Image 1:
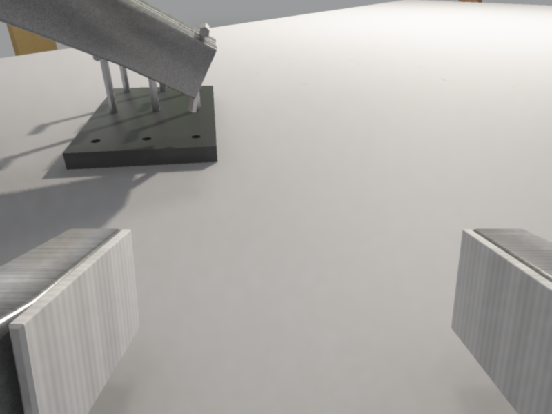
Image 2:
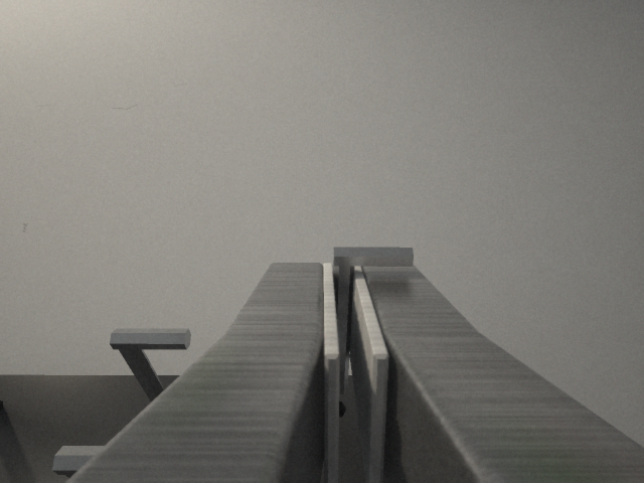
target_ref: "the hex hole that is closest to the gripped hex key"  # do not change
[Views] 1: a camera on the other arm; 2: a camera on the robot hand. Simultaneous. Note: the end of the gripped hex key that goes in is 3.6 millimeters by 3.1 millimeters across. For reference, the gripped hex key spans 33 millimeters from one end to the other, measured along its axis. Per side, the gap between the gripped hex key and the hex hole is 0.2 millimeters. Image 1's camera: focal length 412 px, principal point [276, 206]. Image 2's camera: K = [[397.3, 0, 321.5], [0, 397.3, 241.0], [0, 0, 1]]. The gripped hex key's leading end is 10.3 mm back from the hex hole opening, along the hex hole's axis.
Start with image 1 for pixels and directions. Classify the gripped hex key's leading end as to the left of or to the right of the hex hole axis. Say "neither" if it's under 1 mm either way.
neither
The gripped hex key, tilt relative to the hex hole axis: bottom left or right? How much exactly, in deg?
left, 13.5°
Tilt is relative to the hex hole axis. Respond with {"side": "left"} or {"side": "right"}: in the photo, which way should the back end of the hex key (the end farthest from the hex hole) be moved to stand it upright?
{"side": "left"}
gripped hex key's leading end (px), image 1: [192, 111]
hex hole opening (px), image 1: [196, 136]
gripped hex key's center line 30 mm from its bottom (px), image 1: [204, 31]
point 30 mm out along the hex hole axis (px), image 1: [188, 59]
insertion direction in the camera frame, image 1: [-0.01, 0.87, 0.50]
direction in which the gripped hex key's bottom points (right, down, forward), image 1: [-0.24, 0.86, 0.46]
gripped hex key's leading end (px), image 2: [338, 389]
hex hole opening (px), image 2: [337, 409]
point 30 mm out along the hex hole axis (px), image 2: [342, 328]
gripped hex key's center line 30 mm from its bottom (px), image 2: [344, 262]
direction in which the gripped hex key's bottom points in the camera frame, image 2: [-0.01, 0.87, 0.48]
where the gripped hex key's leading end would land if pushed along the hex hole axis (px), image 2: [337, 412]
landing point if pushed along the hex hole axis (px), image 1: [194, 136]
